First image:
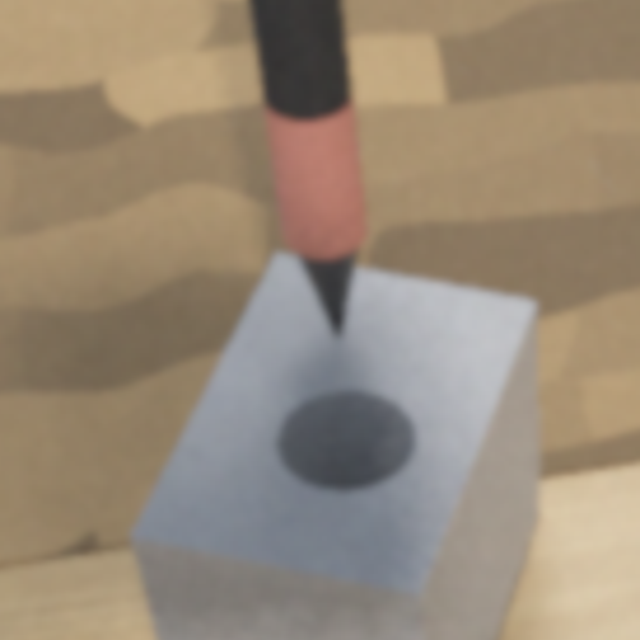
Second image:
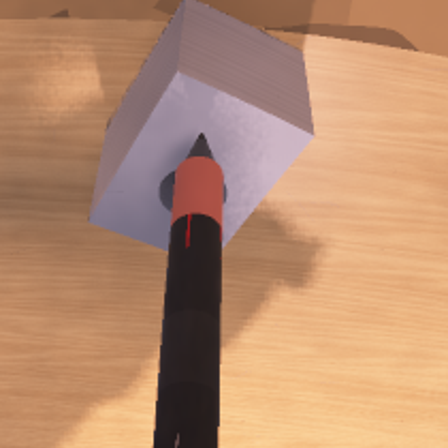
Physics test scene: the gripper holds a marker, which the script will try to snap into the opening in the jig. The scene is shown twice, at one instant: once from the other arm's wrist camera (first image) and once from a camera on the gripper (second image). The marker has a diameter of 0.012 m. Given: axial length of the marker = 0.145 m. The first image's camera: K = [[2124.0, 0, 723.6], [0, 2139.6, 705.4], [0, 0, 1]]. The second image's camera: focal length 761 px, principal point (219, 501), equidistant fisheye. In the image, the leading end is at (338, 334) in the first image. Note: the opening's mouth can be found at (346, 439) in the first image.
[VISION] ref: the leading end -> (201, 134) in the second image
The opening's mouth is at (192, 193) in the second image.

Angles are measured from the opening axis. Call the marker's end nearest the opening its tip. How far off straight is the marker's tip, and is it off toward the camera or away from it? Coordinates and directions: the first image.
2.2°, toward the camera
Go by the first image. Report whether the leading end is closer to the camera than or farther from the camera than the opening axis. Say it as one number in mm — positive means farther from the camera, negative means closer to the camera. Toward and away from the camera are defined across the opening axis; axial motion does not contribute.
21.4
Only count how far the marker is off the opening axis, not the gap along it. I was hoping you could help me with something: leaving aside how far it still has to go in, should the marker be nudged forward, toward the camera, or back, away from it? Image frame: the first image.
forward
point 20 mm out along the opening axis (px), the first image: (333, 334)
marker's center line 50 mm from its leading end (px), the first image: (300, 37)
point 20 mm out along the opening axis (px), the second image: (190, 240)
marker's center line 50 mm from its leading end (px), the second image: (194, 258)
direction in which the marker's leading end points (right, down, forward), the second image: [0.01, -0.87, 0.49]
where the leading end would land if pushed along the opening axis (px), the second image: (201, 134)
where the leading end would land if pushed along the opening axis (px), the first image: (338, 335)
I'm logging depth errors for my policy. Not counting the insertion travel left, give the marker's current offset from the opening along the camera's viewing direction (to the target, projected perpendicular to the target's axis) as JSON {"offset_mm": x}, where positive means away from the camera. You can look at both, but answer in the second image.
{"offset_mm": -21.3}
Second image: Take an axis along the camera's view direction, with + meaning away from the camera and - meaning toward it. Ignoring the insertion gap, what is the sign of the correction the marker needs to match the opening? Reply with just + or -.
+
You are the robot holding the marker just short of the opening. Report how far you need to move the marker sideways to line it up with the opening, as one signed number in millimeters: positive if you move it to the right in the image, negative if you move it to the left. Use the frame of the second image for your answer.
-1.5 mm
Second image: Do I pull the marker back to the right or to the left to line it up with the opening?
left
